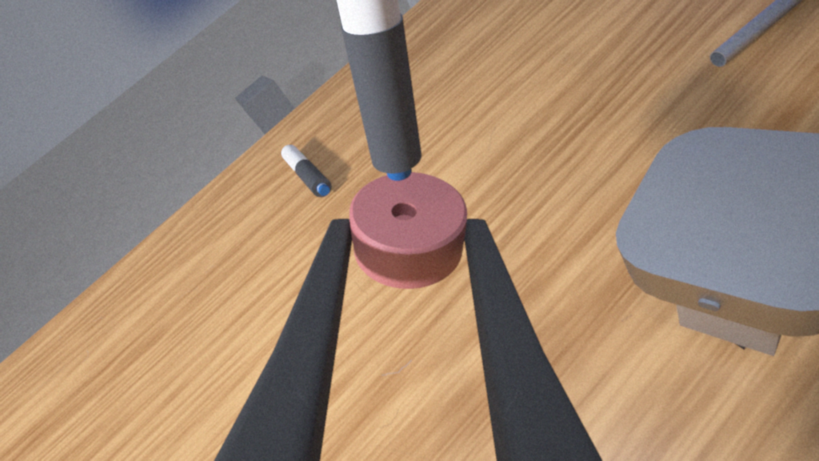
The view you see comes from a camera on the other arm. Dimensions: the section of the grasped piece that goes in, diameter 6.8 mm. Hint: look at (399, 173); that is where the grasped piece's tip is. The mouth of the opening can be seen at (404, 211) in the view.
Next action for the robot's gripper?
Swing the grasped piece's tail end 8 degrees to the right, pivoting on its tip. Shift the grasped piece 0.0011 m to the right and 0.0024 m toward the viewer. Then slide it straight in.
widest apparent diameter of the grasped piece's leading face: 25 px
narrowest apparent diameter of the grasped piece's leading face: 15 px
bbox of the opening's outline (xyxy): [391, 202, 416, 220]
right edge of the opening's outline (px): (416, 210)
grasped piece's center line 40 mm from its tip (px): (371, 20)
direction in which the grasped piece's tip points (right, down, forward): [0.13, 0.70, 0.70]
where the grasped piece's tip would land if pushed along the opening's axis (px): (400, 205)
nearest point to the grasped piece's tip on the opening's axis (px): (403, 179)
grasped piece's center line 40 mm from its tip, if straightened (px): (397, 21)
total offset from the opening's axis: 0.0027 m
